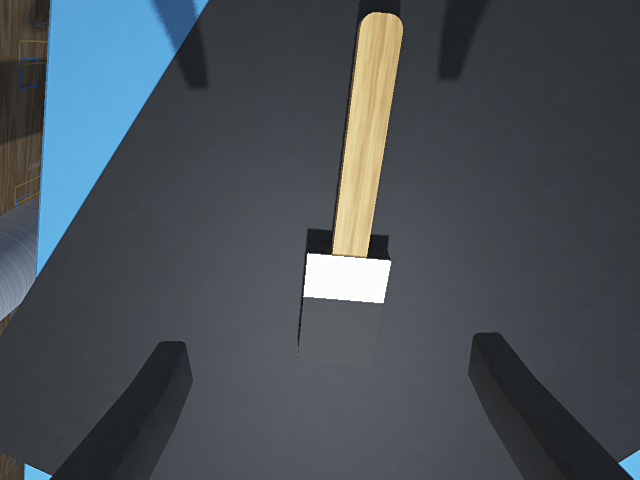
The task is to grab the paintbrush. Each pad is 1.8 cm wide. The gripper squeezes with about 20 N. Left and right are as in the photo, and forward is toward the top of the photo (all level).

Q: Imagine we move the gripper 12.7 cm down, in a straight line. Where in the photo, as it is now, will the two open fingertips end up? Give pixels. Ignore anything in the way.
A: [249, 217] and [401, 212]

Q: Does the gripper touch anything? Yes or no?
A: Yes

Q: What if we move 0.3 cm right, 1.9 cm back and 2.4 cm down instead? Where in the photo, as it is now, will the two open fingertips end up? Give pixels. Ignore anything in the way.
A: [220, 360] and [451, 354]

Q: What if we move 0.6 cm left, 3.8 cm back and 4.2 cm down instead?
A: [213, 367] and [414, 362]

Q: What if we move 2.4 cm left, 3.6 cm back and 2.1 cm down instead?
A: [155, 399] and [379, 394]
